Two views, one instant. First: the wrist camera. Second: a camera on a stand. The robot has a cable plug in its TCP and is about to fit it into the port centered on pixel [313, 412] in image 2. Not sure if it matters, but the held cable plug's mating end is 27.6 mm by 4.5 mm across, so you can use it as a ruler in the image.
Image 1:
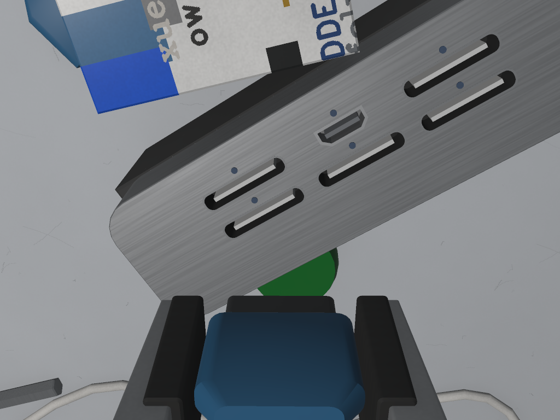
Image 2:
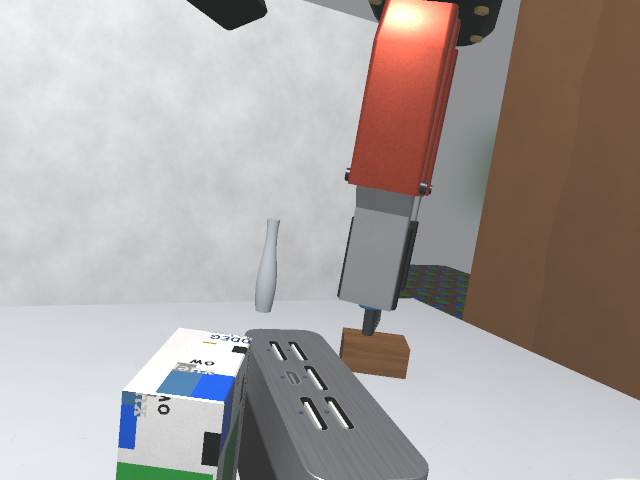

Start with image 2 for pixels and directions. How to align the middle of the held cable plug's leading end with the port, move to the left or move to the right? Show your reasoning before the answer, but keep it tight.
Tip at [371, 327], port at [313, 412]
Gap along the axis ≈ 38.4 mm
Pushed straight in, it lands at [358, 409]
Its miss has a component of 44.4 px to the right
Scale that way ≈ 2.32 px/mm
Offset = 44.4 / 2.32 = 19.1 mm
=> Left
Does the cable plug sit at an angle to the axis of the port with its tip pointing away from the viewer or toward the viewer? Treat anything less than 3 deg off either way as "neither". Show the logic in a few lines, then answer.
Tip at [371, 327]
10 mm back along its center line: [374, 304]
If it were straight, that would be at [374, 304]
The difference has a component of 0.1 px away from the viewer
At about 0.61 px/mm, that's 0.1 / 0.61 = 0.2 mm
Its tail end leans asin(0.2 / 10) = 1° that way, so its tip points toward the viewer
=> neither
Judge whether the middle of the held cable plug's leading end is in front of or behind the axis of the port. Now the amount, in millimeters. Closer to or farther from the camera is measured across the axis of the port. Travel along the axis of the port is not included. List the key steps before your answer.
Image 2: tip at [371, 327], port at [313, 412]
Image 1: tip at [280, 302], port at [244, 184]
Let g be the gap along the axis, d the offset away from image 2's camera, and s the offset to the right in image 2
s ≈ 19.2 mm
In image 2 it looks 38.1 mm out along the axis: 0.89 g + 0.46 d - 0.02 s = 38.1
In image 1 it looks 16.0 mm across the axis (right is positive): 0.93 d + 0.37 s = 16.0
Solving: g = 38.3 mm, d = 9.6 mm
=> Behind, 9.6 mm
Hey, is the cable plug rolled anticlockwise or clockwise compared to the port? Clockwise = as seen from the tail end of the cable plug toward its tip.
Clockwise
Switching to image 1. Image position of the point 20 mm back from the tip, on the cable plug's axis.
[280, 350]
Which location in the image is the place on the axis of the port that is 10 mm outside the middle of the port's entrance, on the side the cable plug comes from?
[241, 197]
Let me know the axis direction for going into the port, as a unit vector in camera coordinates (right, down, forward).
[0.03, -0.41, 0.91]
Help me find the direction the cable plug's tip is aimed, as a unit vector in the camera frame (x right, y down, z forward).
[0.01, -0.39, 0.92]
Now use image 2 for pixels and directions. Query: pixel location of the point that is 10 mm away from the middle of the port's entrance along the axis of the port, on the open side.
[316, 390]
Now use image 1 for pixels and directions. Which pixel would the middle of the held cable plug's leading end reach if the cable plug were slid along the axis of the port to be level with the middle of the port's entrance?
[283, 235]
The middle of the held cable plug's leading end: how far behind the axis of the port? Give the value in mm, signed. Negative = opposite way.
15.9
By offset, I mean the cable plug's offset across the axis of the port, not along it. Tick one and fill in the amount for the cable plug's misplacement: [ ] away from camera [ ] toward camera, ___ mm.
Away from camera, 15.9 mm
